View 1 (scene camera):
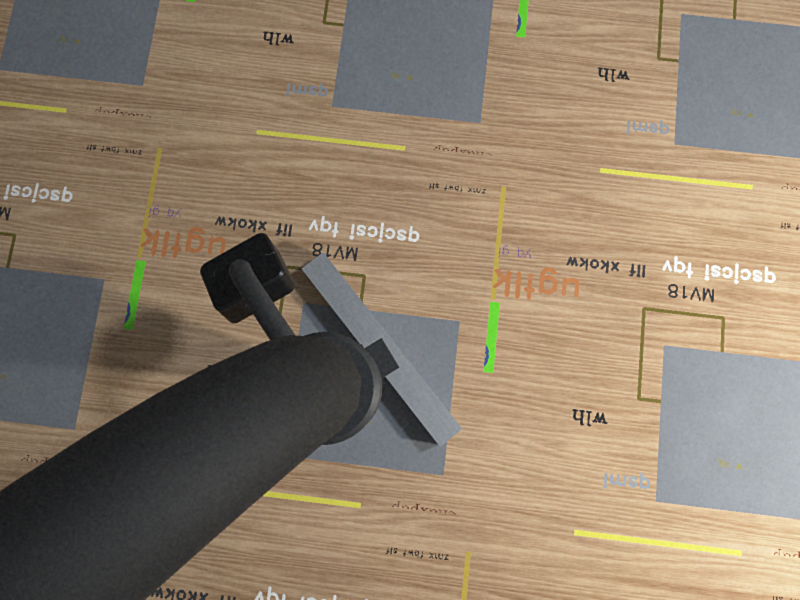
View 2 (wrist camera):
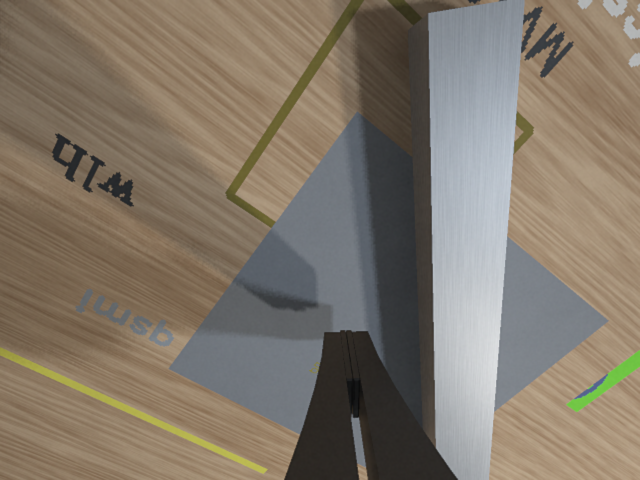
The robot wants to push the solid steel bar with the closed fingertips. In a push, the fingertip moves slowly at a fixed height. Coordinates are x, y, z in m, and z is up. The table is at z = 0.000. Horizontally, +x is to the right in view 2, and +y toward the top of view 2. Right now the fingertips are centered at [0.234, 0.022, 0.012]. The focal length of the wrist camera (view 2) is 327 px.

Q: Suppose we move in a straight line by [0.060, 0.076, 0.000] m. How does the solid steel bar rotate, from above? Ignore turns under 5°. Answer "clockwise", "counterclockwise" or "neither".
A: clockwise

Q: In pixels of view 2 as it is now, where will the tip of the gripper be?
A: [550, 143]
